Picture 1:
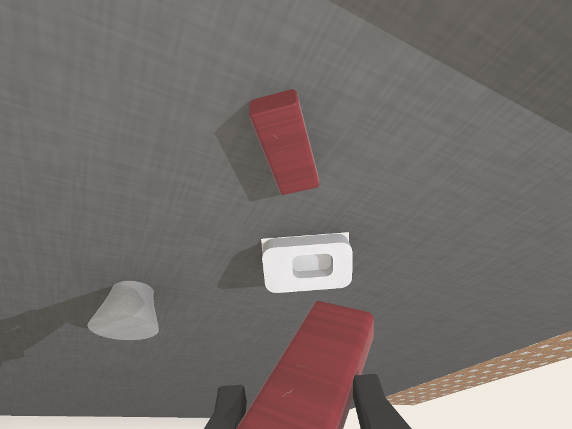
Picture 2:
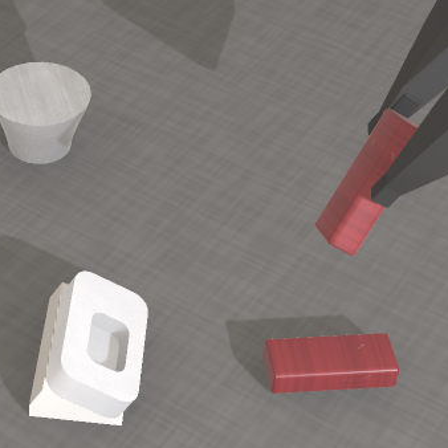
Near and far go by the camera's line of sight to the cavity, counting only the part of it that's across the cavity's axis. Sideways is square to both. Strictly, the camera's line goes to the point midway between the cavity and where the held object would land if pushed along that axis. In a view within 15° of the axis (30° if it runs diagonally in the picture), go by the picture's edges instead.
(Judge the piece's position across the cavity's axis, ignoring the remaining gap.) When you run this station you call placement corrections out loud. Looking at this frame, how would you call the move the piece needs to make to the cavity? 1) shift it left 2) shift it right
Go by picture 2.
1

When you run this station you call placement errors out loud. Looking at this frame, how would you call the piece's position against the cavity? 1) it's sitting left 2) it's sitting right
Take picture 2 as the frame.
2

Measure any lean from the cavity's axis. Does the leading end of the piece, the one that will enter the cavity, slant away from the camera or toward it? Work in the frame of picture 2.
toward

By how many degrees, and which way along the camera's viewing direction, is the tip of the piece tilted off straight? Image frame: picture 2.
25° toward the camera
